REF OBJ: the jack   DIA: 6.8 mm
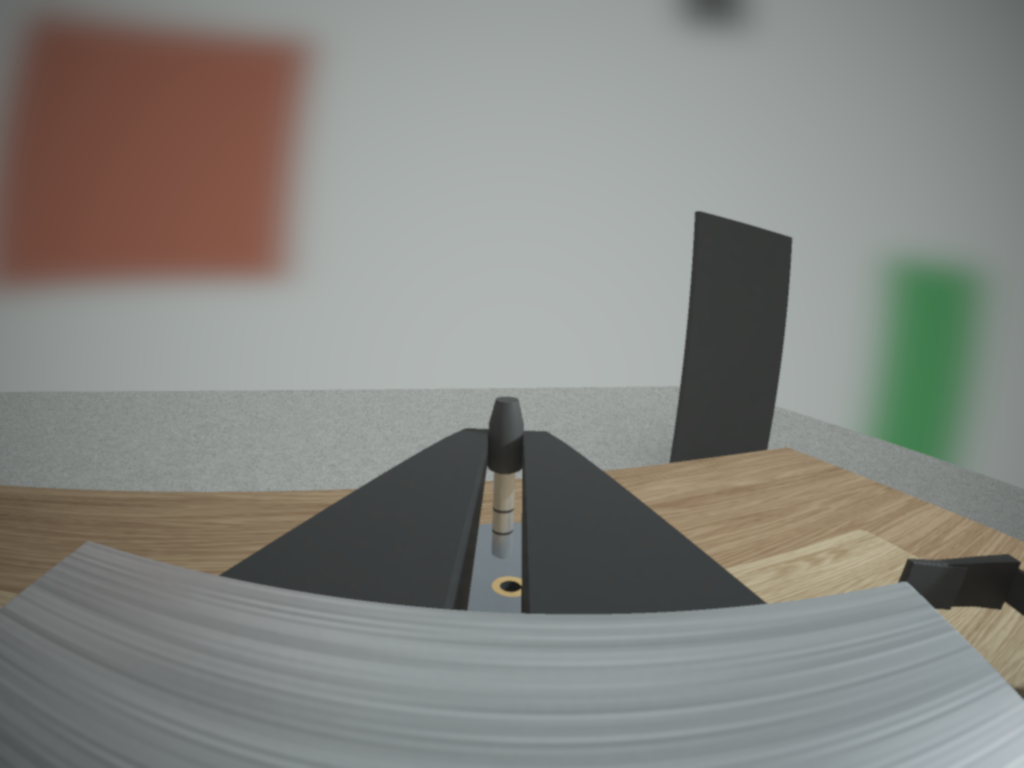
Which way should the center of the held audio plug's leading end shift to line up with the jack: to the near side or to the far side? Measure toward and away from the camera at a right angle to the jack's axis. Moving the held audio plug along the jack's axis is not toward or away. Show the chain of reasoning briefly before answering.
Tip at (501, 555), jack at (510, 586)
Gap along the axis ≈ 9.9 mm
Pushed straight in, it lands at (499, 581)
Its miss has a component of 4.4 px to the far side
Scale that way ≈ 1.7 px/mm
Offset = 4.4 / 1.7 = 2.6 mm
Answer: near side
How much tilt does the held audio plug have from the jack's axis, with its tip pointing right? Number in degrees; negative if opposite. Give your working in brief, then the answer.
Tip at (501, 555)
50 mm back along its center line: (507, 400)
If it were straight, that would be at (512, 398)
The difference has a component of 4.6 px left
At about 3.61 px/mm, that's 4.6 / 3.61 = 1.3 mm
Its upper end leans asin(1.3 / 50) = 1° that way, so its tip points right
Answer: 1
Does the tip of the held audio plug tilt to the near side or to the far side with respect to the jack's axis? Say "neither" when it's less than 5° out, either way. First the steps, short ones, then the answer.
If it were straight, the held audio plug would be seen about 60° from end-on
It's seen about 57° from end-on
Its upper end leans 60 - 57 = 3° to the near side, so its tip points to the far side
Answer: neither
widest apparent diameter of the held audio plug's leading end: 14 px
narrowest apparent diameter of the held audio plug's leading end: 8 px
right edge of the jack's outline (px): (521, 587)
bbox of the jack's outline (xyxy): [499, 580, 521, 592]
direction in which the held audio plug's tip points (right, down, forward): [-0.04, 0.97, 0.23]
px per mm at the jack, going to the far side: 1.7
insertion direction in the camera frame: [-0.07, 0.98, 0.18]
